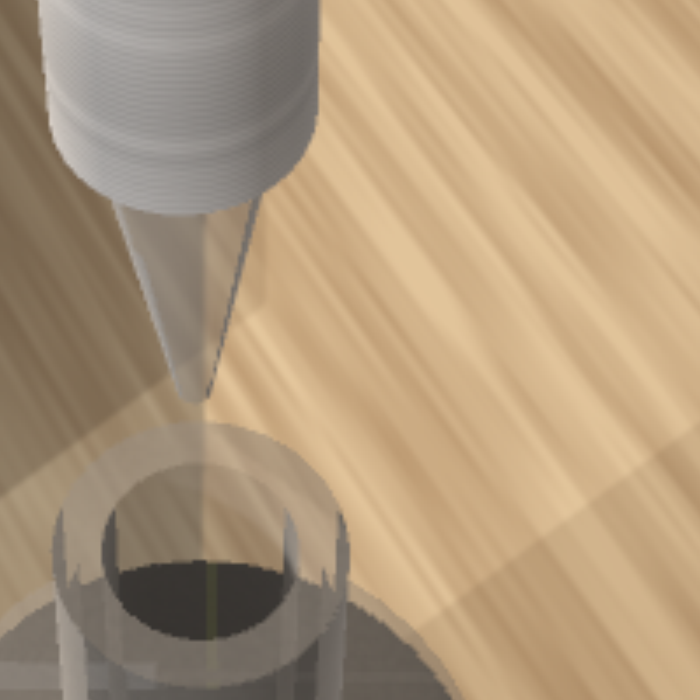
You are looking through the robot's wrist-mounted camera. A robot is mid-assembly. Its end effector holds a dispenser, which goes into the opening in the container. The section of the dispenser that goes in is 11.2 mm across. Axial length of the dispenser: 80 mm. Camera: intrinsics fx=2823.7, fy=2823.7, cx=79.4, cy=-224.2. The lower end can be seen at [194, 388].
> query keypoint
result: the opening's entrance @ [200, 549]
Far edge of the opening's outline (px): [199, 463]
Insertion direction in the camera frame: [0.03, 0.72, 0.70]
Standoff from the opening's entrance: 1.7 mm
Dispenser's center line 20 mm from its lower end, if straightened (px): [192, 199]
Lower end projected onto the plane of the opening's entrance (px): [194, 403]
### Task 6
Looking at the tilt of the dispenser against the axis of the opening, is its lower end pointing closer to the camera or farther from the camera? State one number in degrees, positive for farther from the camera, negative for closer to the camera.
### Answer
1.5
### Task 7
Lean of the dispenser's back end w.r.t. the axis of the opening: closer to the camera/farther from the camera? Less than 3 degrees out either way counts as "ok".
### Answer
ok
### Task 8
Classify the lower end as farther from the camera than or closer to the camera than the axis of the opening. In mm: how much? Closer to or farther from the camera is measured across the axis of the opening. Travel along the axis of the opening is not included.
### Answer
10.7 mm farther
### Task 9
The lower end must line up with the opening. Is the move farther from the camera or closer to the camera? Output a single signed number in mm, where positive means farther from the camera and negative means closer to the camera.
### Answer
-10.7
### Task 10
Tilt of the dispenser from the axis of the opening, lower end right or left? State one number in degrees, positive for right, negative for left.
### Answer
0.9
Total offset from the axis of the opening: 10.7 mm
